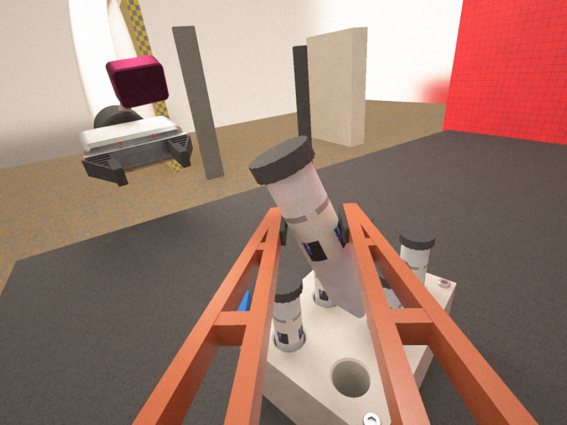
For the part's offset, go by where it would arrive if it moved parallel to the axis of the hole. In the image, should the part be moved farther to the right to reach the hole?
No

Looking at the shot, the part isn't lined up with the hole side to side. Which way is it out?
Right

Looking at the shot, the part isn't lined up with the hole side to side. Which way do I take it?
Left

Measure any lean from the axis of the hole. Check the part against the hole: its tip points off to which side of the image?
Right

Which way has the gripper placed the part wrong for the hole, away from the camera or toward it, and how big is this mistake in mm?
Toward the camera, 2 mm.

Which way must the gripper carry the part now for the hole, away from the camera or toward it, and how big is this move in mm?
Away from the camera, 2 mm.

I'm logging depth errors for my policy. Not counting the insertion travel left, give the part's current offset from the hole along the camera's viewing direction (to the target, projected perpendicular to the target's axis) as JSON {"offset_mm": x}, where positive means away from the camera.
{"offset_mm": -2}
